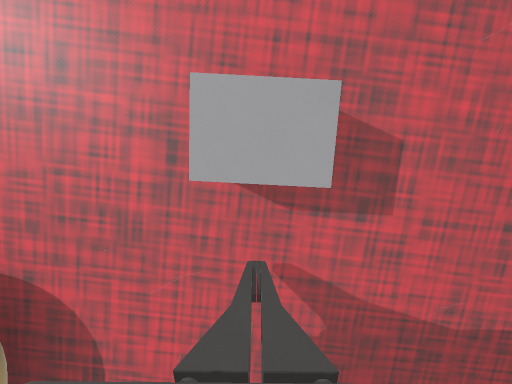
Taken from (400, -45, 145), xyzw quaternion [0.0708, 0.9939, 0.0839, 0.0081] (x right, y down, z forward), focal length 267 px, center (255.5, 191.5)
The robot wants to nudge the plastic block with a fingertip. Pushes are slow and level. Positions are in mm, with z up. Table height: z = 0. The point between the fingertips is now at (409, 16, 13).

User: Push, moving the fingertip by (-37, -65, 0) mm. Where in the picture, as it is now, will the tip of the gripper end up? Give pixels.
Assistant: (312, 128)

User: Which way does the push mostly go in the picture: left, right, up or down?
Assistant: up

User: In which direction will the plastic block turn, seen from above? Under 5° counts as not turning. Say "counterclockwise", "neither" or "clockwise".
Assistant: counterclockwise

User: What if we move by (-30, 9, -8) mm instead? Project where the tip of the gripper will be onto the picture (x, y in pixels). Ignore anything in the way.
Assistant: (312, 266)

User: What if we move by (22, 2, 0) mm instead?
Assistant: (216, 273)
